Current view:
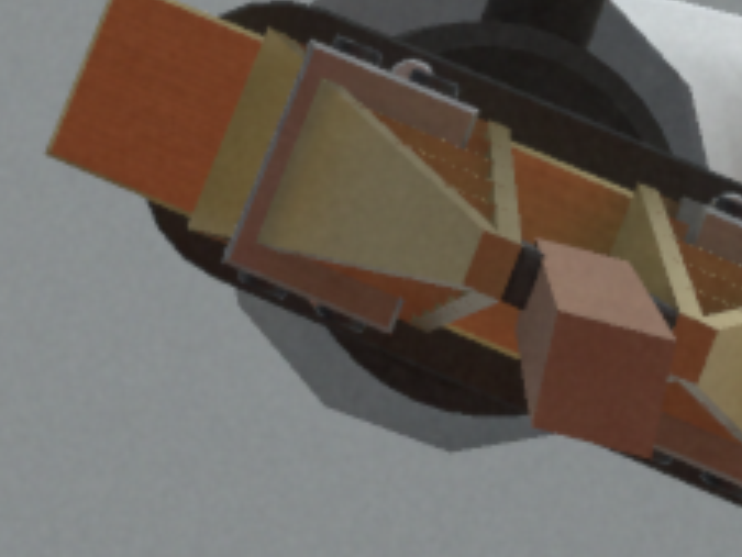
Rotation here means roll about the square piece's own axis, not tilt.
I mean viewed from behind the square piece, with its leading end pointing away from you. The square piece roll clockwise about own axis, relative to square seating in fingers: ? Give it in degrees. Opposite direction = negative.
9
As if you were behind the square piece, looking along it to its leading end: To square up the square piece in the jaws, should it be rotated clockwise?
No
